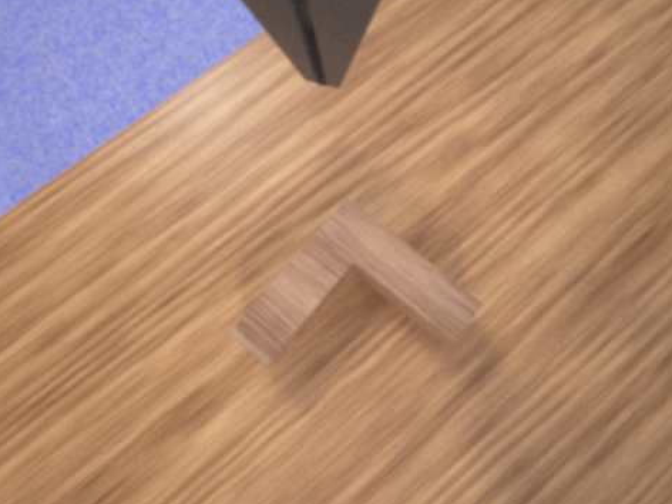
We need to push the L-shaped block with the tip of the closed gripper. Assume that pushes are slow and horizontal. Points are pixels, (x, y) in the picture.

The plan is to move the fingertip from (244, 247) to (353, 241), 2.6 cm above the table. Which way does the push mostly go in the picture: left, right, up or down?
right

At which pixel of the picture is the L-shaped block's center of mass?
(353, 284)

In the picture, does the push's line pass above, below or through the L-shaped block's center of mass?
Above it

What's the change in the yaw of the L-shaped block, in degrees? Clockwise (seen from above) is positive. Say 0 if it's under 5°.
16
